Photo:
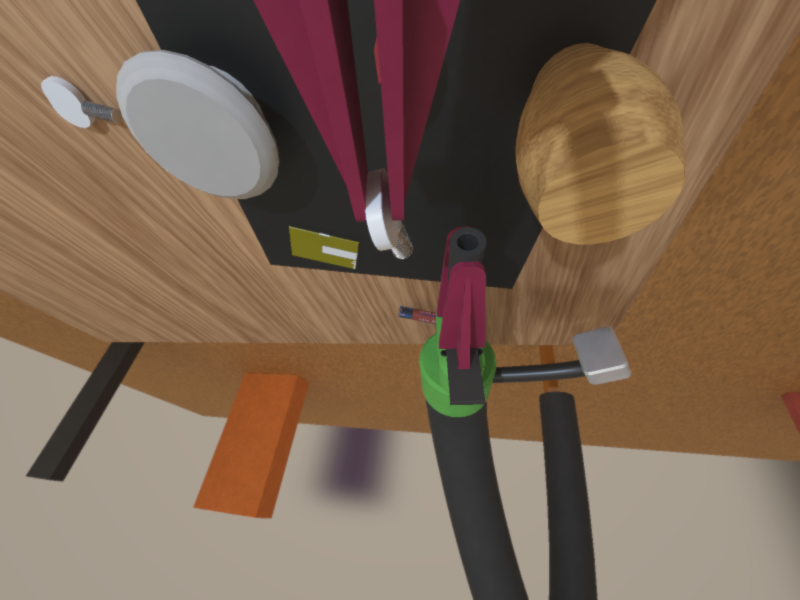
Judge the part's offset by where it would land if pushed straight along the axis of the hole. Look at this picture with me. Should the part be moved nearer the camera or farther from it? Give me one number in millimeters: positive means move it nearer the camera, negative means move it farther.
-12.6 mm
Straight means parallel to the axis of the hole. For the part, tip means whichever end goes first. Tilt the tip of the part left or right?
Left
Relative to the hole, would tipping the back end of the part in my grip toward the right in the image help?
Yes
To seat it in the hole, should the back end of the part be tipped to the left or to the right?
right
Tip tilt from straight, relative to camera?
6° away from the camera.
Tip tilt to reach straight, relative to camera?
6° toward the camera.
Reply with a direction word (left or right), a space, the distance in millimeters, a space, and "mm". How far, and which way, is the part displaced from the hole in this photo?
left 31.8 mm
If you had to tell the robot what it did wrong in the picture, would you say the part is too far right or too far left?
I'd say it's too far left.
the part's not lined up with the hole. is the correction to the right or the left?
to the right
